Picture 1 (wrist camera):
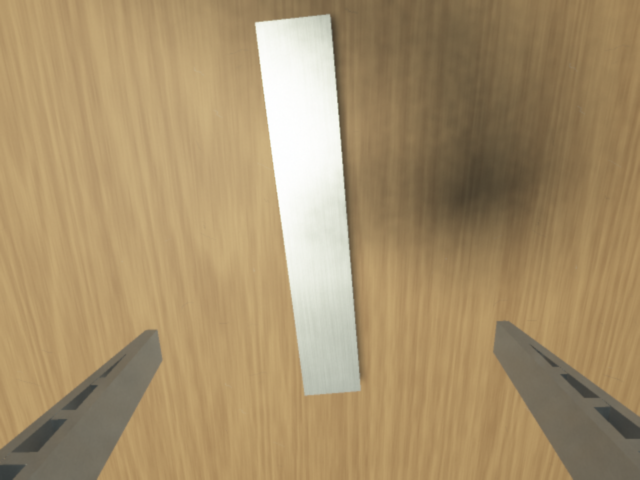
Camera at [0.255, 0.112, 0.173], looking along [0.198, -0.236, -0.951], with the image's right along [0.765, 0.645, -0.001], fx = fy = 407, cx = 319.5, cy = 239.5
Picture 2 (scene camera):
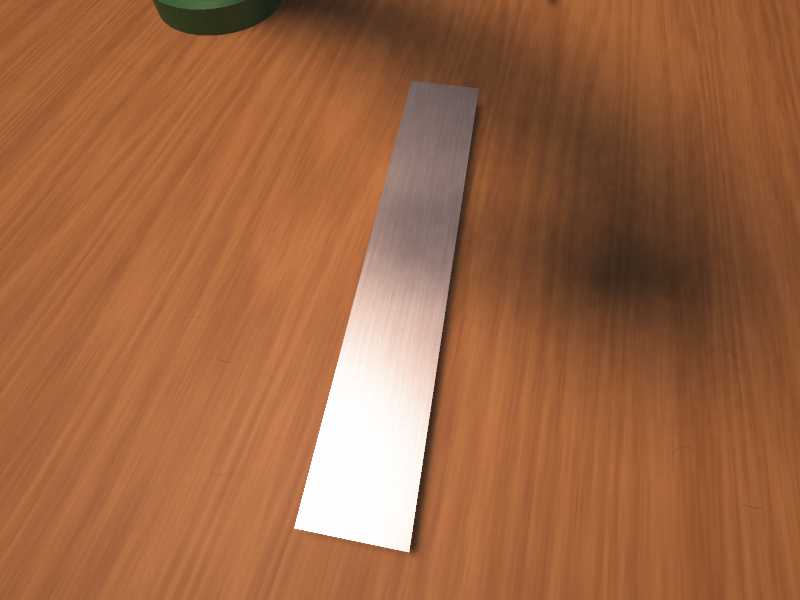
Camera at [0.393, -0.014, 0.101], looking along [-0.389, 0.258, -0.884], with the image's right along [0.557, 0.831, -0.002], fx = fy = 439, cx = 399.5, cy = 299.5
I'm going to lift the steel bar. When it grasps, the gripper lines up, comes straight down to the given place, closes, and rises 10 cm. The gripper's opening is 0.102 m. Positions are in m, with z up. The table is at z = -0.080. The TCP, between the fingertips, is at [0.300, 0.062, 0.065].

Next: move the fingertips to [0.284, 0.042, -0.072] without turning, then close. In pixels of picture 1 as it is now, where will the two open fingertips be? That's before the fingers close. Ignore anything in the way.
[202, 230] and [364, 226]

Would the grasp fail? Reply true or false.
false
